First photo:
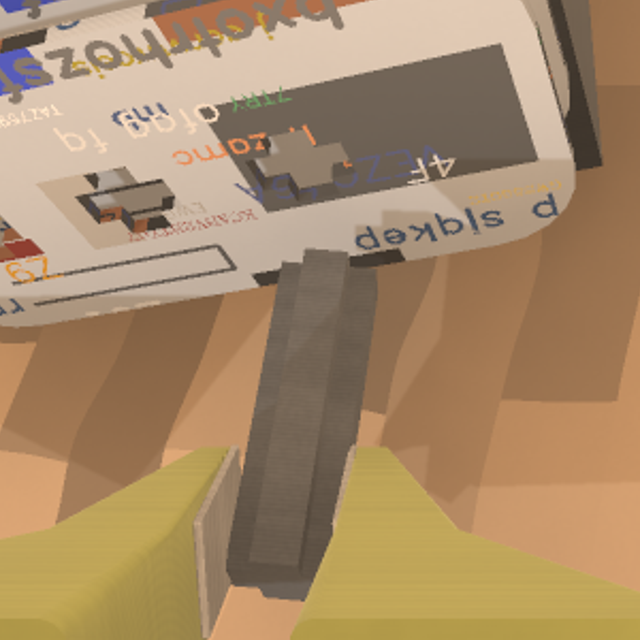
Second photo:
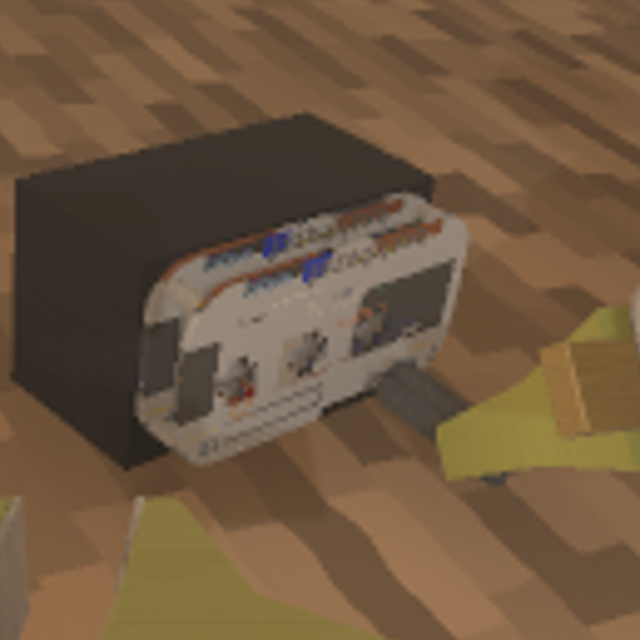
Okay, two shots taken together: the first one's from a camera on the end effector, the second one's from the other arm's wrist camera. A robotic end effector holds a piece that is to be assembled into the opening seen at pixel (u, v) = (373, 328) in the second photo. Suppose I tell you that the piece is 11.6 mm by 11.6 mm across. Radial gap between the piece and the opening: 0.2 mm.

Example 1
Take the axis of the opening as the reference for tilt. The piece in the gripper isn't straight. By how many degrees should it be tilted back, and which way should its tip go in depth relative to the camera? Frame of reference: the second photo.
5.0°, tip toward the camera

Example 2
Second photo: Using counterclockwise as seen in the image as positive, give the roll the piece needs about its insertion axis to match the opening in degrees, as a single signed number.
15.9

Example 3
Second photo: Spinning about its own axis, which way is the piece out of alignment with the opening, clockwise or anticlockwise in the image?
It's out clockwise.

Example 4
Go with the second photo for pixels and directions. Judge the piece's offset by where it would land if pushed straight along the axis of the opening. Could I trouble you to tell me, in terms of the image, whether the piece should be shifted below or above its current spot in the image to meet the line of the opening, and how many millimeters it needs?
Above, 8.4 mm

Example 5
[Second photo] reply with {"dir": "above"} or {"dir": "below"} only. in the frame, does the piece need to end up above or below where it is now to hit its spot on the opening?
{"dir": "above"}

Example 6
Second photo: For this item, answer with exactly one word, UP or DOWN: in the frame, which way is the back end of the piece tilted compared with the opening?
DOWN

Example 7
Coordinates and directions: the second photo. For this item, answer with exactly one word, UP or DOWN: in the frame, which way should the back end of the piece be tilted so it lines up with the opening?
UP

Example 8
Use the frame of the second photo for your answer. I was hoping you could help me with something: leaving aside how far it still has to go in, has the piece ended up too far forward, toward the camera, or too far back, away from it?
back
